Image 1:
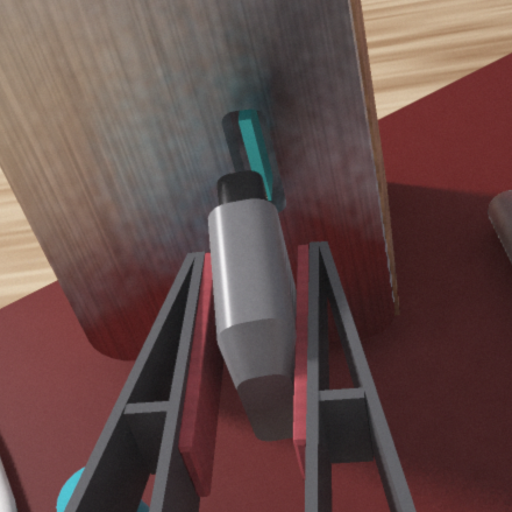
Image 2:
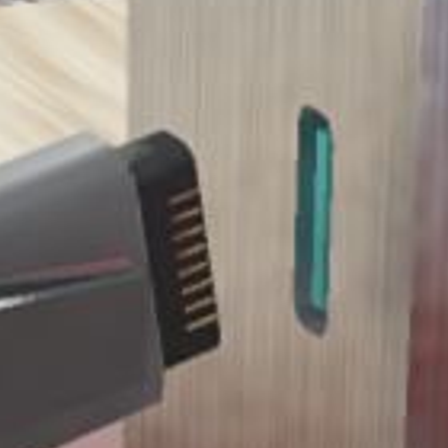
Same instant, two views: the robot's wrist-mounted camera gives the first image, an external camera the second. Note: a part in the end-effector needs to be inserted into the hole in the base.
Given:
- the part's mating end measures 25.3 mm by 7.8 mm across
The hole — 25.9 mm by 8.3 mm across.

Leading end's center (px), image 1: [249, 216]
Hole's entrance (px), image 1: [255, 164]
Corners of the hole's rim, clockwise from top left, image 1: [218, 113], [263, 107], [288, 211], [247, 216]
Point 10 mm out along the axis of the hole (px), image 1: [252, 200]
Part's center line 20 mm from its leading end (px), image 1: [261, 315]
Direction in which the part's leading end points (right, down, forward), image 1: [-0.13, -0.73, 0.67]
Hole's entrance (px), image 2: [312, 221]
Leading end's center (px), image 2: [190, 239]
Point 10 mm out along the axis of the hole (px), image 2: [229, 235]
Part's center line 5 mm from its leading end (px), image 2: [150, 256]
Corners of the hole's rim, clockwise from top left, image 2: [298, 97], [334, 121], [327, 345], [292, 317]
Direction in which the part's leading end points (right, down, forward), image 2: [0.76, -0.34, 0.55]
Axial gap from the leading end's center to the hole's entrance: 0.0144 m
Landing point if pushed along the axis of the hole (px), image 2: [312, 219]
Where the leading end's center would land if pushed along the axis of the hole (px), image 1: [254, 164]

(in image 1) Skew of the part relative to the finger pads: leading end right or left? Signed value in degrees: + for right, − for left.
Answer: -7

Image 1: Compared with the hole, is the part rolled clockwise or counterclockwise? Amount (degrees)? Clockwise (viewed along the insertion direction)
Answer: 2° clockwise

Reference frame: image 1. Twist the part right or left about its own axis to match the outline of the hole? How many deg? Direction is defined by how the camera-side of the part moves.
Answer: 2° left

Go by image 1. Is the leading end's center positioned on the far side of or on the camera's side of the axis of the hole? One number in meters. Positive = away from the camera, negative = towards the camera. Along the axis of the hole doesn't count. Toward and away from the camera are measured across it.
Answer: -0.0001

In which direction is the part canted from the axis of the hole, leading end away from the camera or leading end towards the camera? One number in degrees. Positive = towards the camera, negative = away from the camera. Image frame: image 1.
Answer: 8

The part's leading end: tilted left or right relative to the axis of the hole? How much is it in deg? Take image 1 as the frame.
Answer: 9° left

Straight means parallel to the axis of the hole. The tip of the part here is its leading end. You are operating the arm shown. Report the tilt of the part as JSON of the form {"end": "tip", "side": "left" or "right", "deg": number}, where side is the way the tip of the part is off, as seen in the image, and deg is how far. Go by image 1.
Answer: {"end": "tip", "side": "left", "deg": 9}
